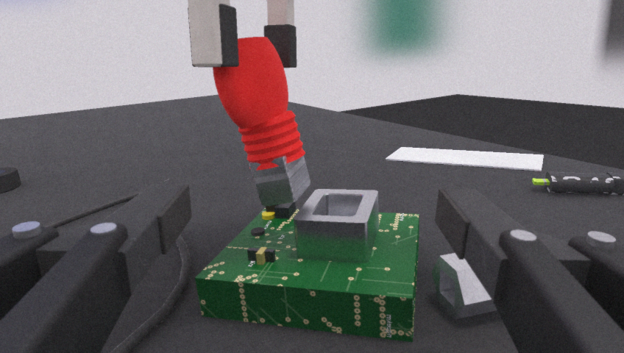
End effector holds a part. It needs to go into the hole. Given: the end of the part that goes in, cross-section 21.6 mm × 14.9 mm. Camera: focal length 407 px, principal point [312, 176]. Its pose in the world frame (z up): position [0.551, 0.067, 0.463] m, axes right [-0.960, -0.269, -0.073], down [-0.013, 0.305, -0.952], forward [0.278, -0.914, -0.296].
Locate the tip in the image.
[287, 194]
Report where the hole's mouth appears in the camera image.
[338, 203]
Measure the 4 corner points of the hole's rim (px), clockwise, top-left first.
[325, 193], [363, 194], [353, 216], [310, 214]
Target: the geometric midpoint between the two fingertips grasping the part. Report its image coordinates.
[254, 67]
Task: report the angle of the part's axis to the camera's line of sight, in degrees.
74°
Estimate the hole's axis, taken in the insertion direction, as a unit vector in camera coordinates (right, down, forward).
[0.07, 0.95, 0.30]
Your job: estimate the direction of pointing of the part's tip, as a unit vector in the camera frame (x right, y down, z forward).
[0.25, 0.93, 0.26]
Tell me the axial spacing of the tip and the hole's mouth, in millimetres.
3.9 mm
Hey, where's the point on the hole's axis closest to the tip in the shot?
[337, 195]
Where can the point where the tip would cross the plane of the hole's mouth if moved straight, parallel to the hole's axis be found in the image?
[288, 203]
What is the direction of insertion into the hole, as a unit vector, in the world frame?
[0.00, 0.00, -1.00]
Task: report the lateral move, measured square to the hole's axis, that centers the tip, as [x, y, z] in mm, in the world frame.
[-20.9, -1.4, 0.0]
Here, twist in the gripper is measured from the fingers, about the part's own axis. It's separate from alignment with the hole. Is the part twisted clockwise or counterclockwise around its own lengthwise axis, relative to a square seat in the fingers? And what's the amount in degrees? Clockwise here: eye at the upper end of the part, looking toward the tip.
Clockwise, 1°
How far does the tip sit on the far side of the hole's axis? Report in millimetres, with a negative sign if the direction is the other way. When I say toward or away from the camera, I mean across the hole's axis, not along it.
4.8
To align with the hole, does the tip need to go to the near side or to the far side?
Near side
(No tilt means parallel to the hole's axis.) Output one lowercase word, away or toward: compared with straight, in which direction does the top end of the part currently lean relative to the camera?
away
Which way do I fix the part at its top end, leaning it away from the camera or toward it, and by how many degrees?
Toward the camera, 2°
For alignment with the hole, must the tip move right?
Yes
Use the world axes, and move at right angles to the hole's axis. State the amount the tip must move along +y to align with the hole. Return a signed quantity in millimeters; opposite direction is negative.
-1.4
